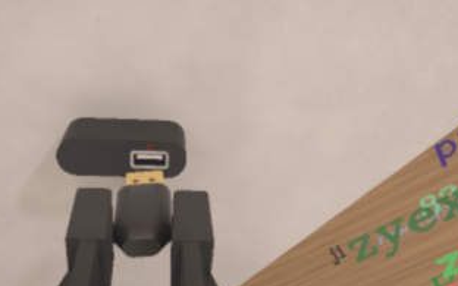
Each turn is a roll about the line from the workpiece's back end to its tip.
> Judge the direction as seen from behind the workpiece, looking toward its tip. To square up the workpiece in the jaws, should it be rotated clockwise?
Yes

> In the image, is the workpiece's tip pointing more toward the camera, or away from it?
Away
